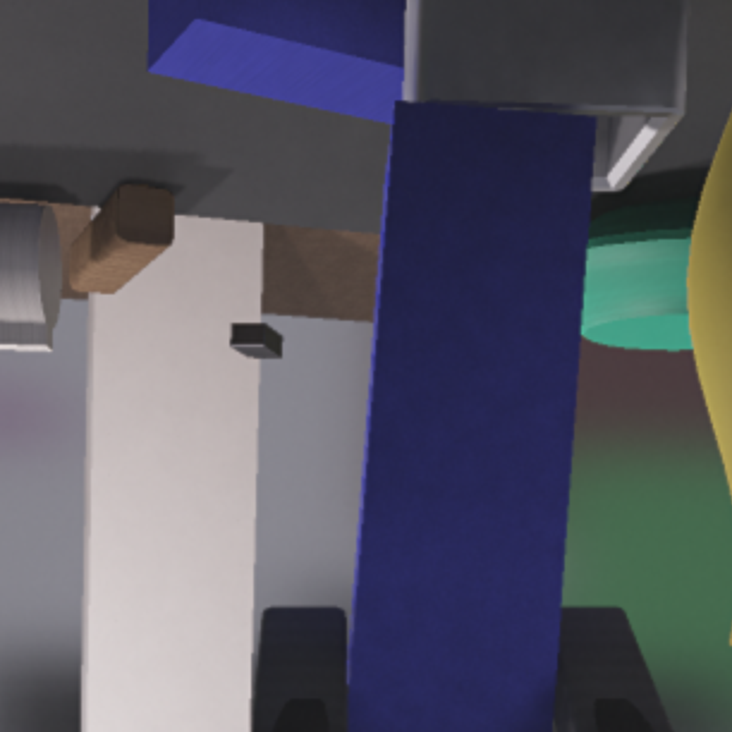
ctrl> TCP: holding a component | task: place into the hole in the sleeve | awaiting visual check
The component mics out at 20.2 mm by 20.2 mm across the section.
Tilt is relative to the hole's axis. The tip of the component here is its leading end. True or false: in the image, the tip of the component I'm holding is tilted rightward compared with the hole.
True
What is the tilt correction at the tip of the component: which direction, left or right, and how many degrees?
Left, 2°
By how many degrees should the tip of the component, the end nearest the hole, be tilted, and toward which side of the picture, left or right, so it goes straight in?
2° to the left
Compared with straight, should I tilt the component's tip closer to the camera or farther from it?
Closer to the camera.
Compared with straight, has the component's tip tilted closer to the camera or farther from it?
Farther from the camera.
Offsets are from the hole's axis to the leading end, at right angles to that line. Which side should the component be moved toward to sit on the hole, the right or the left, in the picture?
right
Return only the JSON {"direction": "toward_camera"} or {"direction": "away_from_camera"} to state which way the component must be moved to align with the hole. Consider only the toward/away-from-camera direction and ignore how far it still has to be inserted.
{"direction": "away_from_camera"}
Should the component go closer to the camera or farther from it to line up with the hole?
Farther
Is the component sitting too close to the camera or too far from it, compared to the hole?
Too close
